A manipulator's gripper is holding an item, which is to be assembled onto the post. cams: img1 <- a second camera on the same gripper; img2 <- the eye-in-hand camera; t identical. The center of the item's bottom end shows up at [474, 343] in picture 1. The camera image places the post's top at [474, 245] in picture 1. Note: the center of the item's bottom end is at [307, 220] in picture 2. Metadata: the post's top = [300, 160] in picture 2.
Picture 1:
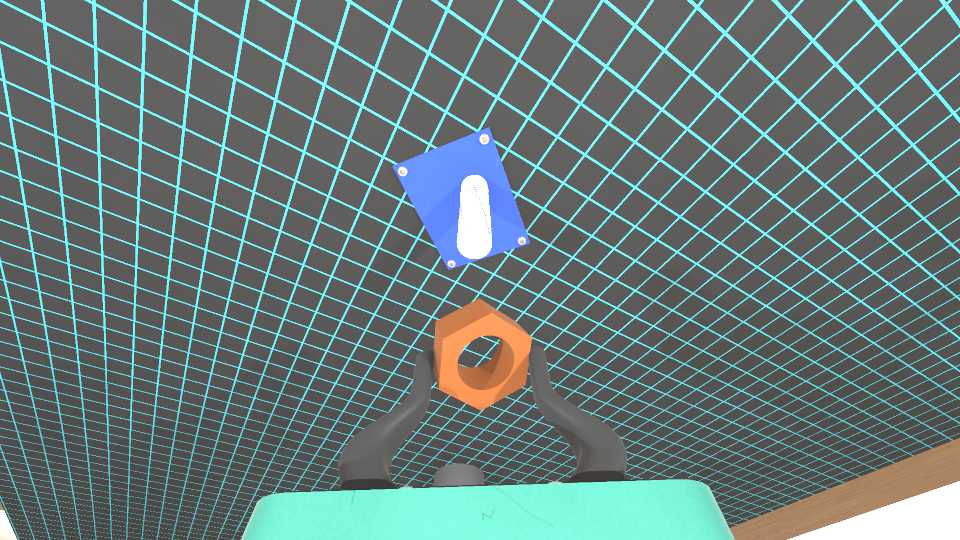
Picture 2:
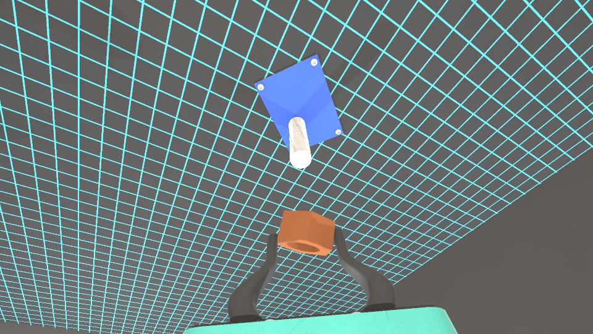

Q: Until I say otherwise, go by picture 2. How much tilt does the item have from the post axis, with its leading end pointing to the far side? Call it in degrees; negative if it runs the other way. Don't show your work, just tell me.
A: -22
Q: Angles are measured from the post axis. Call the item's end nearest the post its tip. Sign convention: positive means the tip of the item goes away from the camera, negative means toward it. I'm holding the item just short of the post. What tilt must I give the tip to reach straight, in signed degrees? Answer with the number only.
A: 22
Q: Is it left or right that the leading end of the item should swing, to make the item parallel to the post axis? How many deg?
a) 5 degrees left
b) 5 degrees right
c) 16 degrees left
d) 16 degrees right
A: c
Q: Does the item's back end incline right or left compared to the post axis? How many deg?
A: Left, 16 degrees
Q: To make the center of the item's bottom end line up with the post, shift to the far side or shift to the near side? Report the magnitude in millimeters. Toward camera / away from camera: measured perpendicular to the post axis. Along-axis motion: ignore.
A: 0 mm
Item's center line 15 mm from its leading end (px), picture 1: [484, 360]
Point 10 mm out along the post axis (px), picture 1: [474, 255]
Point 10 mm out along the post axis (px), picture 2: [301, 166]
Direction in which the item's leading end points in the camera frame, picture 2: [0.19, -0.83, 0.52]
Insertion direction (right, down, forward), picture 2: [-0.04, -0.57, 0.82]
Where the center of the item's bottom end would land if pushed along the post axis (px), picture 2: [300, 160]
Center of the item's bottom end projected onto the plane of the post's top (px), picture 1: [474, 245]
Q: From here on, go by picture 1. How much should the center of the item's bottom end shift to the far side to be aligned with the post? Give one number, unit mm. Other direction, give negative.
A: 0
